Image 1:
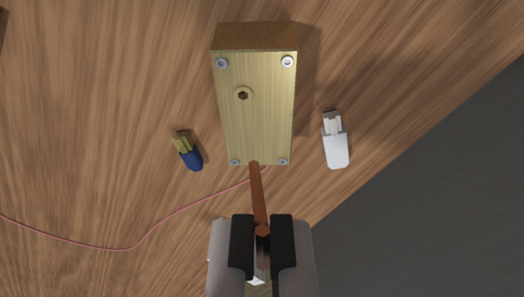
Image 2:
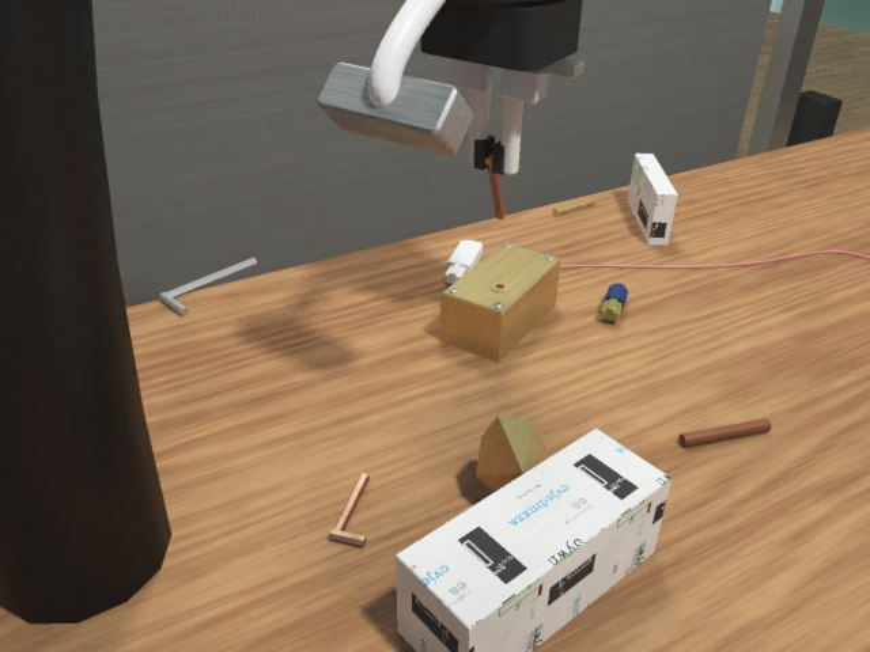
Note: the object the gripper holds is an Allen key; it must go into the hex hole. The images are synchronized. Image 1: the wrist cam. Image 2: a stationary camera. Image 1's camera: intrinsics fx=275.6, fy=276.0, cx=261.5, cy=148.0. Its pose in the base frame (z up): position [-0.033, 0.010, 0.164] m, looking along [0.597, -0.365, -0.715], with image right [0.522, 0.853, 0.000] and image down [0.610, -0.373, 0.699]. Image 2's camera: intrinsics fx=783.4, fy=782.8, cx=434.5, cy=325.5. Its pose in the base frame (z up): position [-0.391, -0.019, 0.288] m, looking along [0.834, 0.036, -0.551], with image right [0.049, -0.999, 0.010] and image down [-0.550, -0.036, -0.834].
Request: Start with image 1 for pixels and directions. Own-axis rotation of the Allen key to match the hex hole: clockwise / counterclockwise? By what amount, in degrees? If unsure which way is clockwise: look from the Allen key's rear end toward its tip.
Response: Hard to tell from this view: probably between 18° clockwise and 11° counterclockwise. I'd look again from closer, or from another side.

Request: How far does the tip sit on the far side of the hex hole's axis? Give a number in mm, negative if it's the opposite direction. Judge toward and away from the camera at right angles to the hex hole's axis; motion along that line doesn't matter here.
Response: 7

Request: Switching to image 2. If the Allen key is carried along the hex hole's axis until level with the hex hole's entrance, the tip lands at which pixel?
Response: [497, 278]

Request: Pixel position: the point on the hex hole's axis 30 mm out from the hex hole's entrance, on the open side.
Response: [502, 243]

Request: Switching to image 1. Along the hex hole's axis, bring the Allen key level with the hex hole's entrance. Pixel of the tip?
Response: [255, 107]

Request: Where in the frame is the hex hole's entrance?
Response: [243, 95]

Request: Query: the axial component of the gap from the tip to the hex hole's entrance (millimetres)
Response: 42

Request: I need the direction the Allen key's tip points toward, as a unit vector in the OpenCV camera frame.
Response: [-0.10, -0.51, 0.85]

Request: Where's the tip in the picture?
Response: [253, 164]

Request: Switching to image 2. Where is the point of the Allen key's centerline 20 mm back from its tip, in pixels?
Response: [496, 189]

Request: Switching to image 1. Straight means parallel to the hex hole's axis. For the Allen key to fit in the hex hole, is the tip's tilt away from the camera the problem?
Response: Yes

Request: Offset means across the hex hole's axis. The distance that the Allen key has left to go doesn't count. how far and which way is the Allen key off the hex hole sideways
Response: 7 mm right

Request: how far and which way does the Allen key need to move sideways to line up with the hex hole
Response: 7 mm left

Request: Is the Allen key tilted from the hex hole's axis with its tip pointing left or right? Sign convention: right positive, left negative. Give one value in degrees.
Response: -4

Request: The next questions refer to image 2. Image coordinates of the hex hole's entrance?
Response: [499, 286]

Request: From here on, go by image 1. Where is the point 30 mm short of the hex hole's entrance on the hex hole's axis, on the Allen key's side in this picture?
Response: [239, 132]

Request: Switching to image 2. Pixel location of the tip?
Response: [500, 217]
